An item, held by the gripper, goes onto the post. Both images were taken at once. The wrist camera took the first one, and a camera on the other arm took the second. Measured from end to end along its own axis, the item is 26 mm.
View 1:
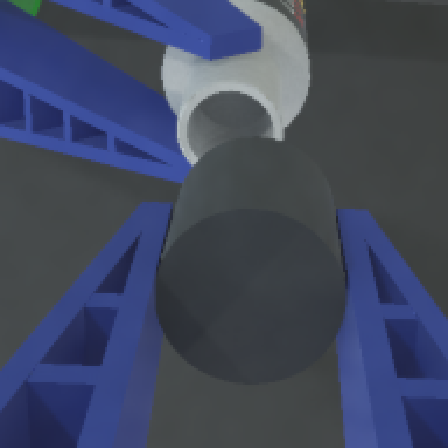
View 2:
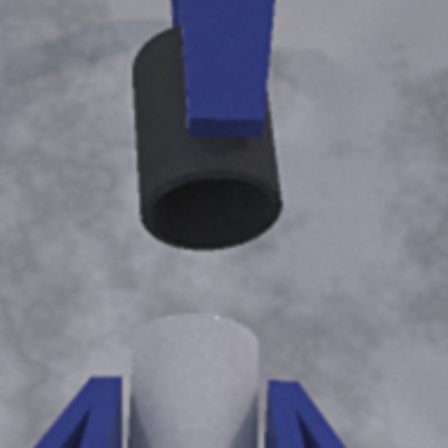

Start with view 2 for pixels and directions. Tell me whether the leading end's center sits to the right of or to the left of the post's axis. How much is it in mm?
Right, 1.7 mm
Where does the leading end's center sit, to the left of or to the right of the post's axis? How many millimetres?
Right, 1.7 mm
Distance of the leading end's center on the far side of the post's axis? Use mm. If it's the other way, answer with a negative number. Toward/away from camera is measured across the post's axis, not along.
4.1
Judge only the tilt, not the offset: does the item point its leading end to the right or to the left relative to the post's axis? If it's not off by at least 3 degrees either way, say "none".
Right
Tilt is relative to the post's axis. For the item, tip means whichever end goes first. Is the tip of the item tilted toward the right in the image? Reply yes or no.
yes
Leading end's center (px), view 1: [255, 211]
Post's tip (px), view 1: [230, 132]
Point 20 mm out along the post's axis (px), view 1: [224, 190]
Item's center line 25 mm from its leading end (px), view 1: [250, 296]
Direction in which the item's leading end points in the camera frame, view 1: [0.05, -0.33, 0.94]
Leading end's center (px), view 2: [211, 214]
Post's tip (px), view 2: [195, 342]
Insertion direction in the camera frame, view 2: [-0.03, 0.89, -0.46]
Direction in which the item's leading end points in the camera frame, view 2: [0.07, 0.89, -0.44]
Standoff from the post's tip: 22.2 mm
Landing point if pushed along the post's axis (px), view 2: [208, 357]
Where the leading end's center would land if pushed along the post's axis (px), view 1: [257, 144]
